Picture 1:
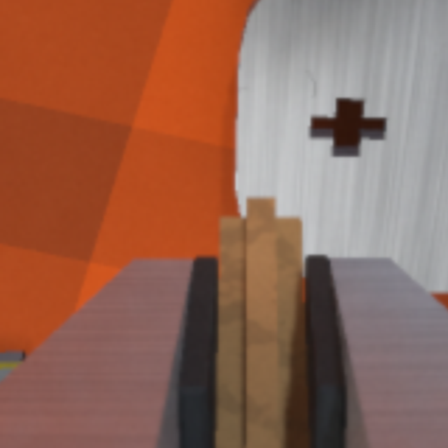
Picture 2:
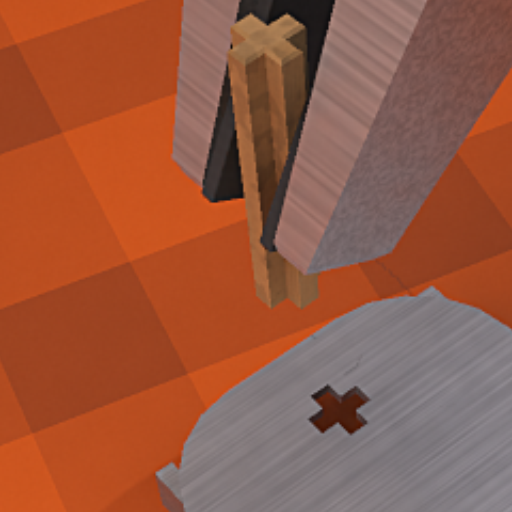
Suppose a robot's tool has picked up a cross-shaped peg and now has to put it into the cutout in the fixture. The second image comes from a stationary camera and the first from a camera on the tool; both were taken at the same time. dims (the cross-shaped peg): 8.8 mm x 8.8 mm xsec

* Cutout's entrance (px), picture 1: [348, 128]
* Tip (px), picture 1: [261, 224]
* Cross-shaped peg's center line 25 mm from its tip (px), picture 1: [262, 404]
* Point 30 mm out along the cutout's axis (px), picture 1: [361, 317]
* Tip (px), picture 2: [288, 286]
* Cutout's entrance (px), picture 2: [339, 409]
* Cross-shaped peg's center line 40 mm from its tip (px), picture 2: [266, 44]
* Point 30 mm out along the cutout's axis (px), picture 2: [333, 264]
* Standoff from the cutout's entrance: 16.8 mm
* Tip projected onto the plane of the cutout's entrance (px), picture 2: [295, 364]
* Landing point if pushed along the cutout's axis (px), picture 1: [260, 124]
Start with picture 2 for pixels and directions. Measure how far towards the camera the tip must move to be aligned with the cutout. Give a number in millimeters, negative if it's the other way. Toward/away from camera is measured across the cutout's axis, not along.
8.5
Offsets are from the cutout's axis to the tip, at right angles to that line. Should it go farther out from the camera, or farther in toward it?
Farther in toward the camera, 8.5 mm.
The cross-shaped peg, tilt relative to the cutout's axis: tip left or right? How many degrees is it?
0°
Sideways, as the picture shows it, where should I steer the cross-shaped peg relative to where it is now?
Further right
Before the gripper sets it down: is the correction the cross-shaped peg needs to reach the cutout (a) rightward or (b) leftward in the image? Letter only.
a
